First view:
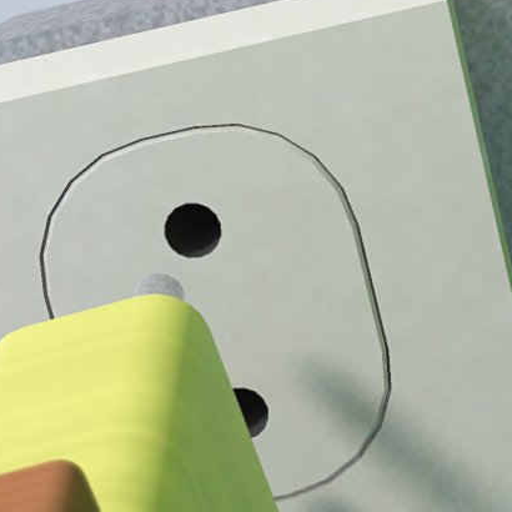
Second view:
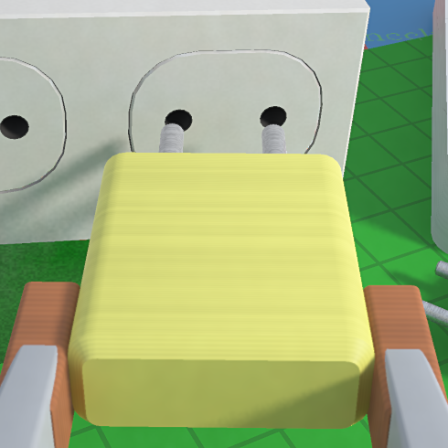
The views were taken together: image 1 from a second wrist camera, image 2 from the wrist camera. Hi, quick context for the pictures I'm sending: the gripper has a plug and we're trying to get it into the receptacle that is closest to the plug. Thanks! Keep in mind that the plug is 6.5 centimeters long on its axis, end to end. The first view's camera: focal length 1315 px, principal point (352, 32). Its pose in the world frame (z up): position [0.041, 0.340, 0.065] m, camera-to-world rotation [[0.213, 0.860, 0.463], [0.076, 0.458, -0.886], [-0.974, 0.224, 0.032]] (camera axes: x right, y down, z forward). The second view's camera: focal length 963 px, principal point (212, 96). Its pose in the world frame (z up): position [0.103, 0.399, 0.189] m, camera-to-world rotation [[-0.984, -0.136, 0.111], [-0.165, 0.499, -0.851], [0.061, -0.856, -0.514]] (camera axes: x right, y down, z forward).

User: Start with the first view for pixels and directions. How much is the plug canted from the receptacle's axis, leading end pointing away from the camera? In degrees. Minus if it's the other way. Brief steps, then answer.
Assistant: If it were straight, the plug would be seen about 25° from end-on
It's seen about 34° from end-on
Its tail end leans 34 - 25 = 9° away from the camera, so its leading end points towards the camera
Answer: -9
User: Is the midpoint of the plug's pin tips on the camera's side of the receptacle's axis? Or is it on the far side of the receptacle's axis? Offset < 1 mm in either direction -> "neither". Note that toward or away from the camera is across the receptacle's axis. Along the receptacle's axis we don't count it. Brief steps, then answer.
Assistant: The first view: leading end at (194, 380), receptacle at (216, 323)
The second view: leading end at (222, 132), receptacle at (226, 119)
Let g be the gap along the axis, d the offset away from the first view's camera, and s the offset to the right in the first view
s ≈ -0.6 mm
In the first view it looks 5.4 mm out along the axis: 0.38 g + 0.93 d + 0.01 s = 5.4
In the second view it looks 2.1 mm out along the axis: 0.56 g - 0.61 d + 0.56 s = 2.1
Solving: g = 7.4 mm, d = 2.8 mm
Answer: far side
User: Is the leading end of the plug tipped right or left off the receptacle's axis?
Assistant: left
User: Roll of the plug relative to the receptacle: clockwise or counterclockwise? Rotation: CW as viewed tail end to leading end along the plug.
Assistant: counterclockwise
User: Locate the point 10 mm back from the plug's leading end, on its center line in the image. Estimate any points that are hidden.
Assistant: (183, 449)
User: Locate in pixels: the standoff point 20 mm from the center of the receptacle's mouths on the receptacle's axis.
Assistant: (192, 415)
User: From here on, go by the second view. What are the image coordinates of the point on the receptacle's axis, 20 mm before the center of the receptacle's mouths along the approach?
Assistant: (245, 179)
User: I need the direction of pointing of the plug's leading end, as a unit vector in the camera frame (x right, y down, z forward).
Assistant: [0.01, -0.50, 0.87]
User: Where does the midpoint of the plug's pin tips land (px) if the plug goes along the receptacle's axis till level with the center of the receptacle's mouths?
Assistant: (216, 111)
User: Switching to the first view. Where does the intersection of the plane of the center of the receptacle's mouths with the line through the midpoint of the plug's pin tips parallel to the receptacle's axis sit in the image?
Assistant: (203, 348)
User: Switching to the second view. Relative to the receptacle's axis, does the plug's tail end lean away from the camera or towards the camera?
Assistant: towards
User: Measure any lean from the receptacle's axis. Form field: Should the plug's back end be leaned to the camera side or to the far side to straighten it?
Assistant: The back end should be leaned 4° to the far side.
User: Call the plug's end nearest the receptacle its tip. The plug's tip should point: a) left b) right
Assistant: a
